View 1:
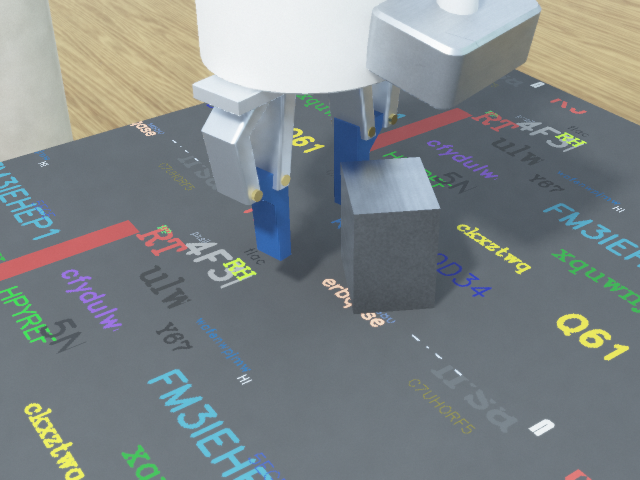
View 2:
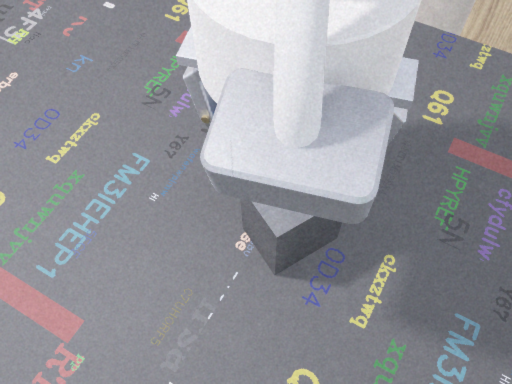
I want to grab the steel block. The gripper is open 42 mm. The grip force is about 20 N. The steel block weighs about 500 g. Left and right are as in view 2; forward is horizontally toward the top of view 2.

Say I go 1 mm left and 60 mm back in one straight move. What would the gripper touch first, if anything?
The steel block
